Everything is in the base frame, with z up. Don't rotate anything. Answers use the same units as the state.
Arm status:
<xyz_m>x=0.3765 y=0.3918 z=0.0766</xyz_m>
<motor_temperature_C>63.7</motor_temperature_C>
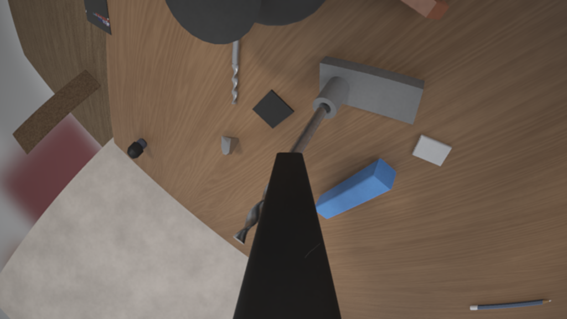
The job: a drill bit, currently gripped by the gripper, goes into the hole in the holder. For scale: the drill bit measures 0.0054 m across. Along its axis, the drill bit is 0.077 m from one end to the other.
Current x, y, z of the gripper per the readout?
x=0.3765 y=0.3918 z=0.0766
